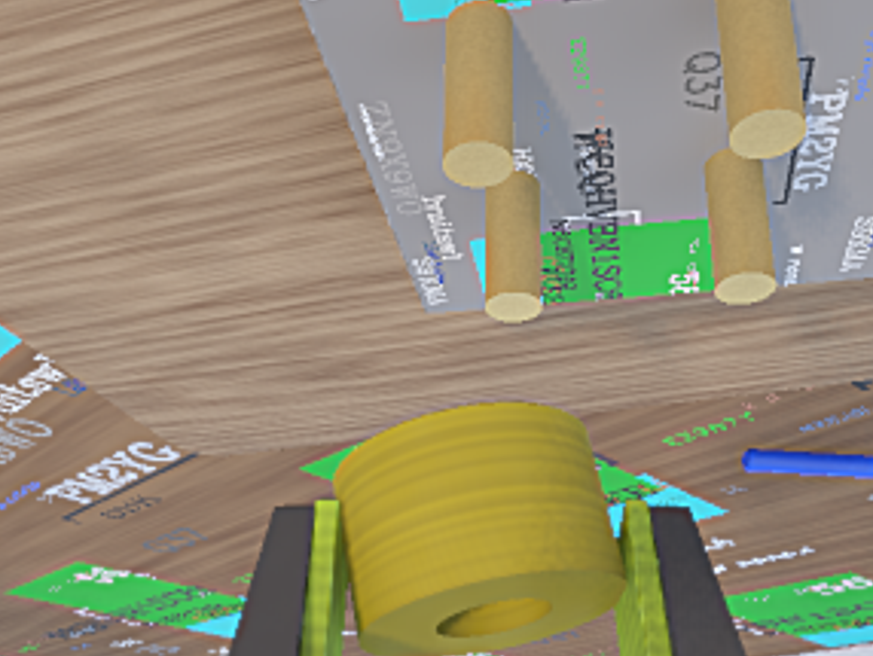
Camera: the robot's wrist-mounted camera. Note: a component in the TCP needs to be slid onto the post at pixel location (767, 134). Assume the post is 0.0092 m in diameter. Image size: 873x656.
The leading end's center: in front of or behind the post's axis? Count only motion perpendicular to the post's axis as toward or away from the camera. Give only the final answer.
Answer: In front
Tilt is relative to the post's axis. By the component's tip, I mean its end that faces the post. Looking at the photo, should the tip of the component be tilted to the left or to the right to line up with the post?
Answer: To the right.
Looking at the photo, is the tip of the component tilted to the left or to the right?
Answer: To the left.
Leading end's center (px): (460, 463)
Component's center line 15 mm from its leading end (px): (490, 601)
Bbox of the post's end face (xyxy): [729, 109, 806, 159]
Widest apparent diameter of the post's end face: 79 px
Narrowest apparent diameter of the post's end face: 47 px
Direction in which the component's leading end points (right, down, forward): [-0.19, -0.90, 0.39]
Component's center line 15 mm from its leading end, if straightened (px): (458, 604)
